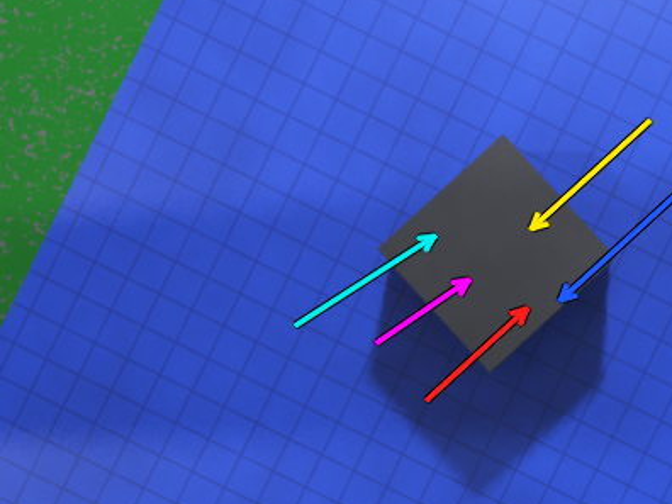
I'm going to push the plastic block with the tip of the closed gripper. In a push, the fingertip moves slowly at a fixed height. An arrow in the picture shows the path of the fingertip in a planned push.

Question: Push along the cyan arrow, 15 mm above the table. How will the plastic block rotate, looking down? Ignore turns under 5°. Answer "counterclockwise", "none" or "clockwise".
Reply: clockwise
